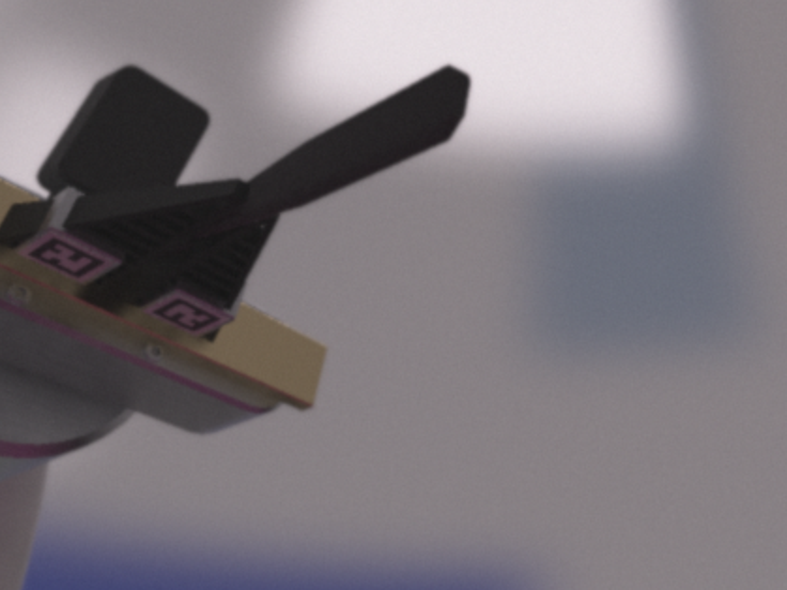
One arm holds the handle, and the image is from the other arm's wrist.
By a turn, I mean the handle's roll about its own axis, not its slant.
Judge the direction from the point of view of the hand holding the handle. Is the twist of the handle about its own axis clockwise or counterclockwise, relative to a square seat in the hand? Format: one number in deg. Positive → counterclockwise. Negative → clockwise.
-7.4

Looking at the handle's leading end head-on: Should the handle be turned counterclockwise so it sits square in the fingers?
No

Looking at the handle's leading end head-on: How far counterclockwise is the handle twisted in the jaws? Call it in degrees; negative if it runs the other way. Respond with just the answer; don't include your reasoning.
7.4
